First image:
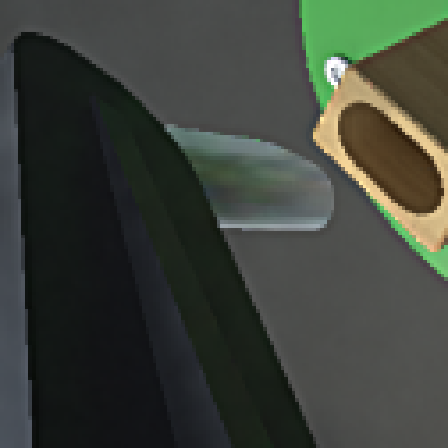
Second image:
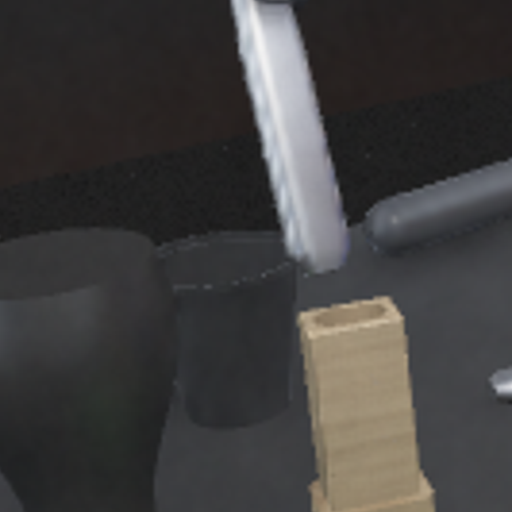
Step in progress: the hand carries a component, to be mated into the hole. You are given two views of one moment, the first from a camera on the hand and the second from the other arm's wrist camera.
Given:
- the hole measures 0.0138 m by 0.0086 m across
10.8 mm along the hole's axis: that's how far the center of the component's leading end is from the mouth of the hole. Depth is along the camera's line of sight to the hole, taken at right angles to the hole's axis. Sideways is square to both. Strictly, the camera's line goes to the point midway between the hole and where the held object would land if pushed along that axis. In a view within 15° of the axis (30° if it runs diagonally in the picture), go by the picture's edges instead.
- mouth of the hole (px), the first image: [388, 156]
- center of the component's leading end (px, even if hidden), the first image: [296, 184]
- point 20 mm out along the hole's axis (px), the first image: [299, 212]
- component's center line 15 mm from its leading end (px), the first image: [241, 179]
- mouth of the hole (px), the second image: [349, 314]
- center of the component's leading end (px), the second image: [325, 272]
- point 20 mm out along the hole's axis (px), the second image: [337, 212]
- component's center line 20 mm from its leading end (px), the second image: [299, 163]
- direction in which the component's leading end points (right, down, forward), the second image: [0.24, 0.97, -0.06]
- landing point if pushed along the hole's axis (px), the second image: [331, 327]
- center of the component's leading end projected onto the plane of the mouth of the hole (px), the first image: [343, 157]
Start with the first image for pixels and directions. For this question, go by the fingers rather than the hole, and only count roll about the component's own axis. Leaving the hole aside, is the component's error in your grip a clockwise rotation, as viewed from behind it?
No
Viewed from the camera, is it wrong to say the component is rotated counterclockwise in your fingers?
No
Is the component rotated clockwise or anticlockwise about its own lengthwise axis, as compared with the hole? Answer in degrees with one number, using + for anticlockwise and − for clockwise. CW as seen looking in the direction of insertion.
23
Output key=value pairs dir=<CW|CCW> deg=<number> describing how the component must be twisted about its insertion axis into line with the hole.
dir=CW deg=23
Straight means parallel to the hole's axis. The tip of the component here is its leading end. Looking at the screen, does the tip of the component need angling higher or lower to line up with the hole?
Higher
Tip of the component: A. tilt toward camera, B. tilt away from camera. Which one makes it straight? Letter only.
A
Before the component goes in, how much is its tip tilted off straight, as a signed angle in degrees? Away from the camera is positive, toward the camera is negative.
+20°
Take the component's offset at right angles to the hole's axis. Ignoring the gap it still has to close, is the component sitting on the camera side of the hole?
No
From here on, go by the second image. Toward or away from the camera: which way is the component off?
Toward the camera
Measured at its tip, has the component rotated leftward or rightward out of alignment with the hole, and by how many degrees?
Rightward, 7°
